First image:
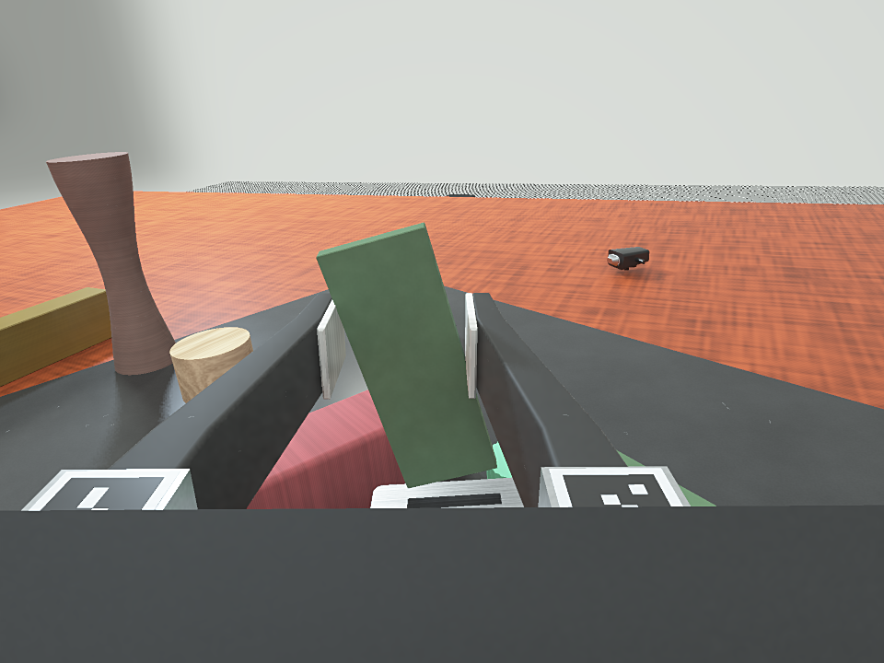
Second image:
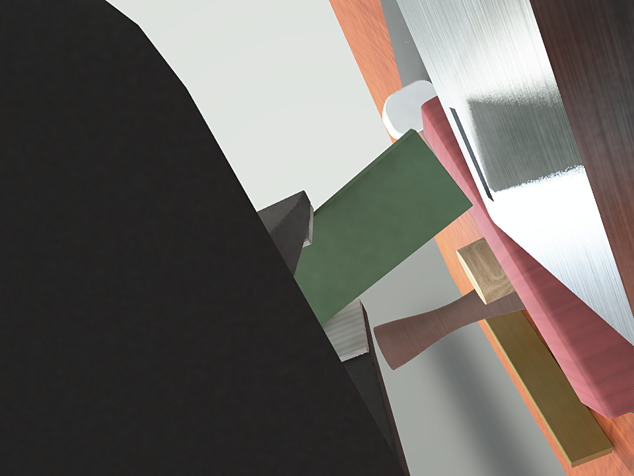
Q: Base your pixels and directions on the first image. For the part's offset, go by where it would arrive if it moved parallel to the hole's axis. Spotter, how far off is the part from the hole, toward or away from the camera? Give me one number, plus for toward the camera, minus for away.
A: -3 mm

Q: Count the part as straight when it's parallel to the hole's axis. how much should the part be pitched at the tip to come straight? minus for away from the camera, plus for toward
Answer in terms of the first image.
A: +3°

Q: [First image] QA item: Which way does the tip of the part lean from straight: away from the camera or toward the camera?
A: The tip leans 3° away from the camera.

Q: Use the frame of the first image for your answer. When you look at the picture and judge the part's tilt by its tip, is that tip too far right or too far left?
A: The tip is too far right.

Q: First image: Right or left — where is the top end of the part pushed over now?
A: It is pushed over to the left.

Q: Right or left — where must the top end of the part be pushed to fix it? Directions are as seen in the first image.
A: It must be pushed to the right.
